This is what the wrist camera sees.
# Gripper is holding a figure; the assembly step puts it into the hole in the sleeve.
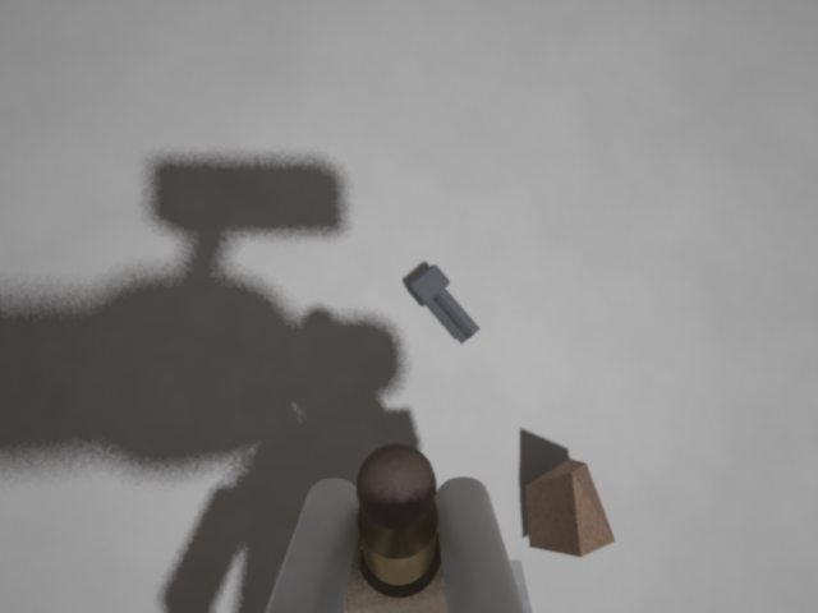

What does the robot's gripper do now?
It's lined up and straight, so slide it straight in.
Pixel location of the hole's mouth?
(399, 548)
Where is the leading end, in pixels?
(398, 544)
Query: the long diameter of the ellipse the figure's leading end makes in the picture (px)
72
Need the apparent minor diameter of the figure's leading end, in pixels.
67
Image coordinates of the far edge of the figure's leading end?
(397, 510)
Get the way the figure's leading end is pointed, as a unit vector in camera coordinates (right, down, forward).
[0.00, 0.74, 0.68]
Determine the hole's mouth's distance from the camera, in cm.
10.9 cm
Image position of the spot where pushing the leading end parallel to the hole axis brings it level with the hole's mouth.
(399, 554)
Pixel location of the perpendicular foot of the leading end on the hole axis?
(399, 539)
